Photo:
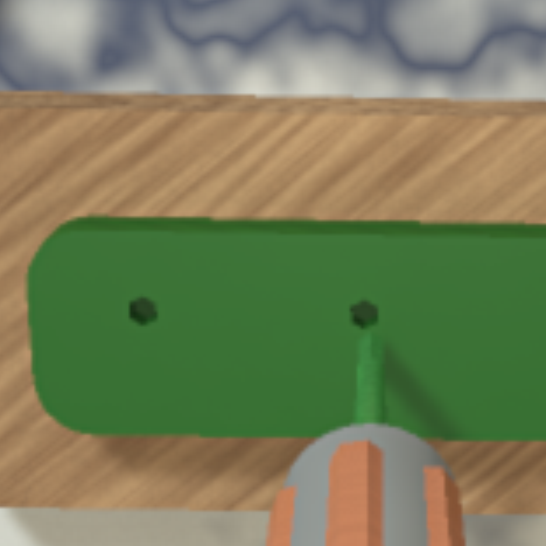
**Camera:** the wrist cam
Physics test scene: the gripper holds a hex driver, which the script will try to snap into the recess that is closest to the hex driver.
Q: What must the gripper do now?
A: Shift the hex driver 1.1 mm left and 3.4 mm closer to the camera. Then push it straight in.
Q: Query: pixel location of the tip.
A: (371, 345)
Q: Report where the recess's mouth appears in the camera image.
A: (364, 314)
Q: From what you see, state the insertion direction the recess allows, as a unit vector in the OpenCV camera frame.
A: [-0.02, -0.45, 0.89]
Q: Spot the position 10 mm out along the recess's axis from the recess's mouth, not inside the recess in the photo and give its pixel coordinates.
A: (361, 338)
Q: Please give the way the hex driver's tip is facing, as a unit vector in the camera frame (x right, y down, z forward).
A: [-0.04, -0.46, 0.88]
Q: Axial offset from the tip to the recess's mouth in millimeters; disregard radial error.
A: Can't tell exactly from nearly end-on: probably 0 to 7 mm. A side view would help.
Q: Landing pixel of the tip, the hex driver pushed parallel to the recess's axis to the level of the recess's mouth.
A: (371, 344)
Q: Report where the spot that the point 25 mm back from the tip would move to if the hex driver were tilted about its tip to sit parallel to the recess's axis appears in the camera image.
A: (364, 410)
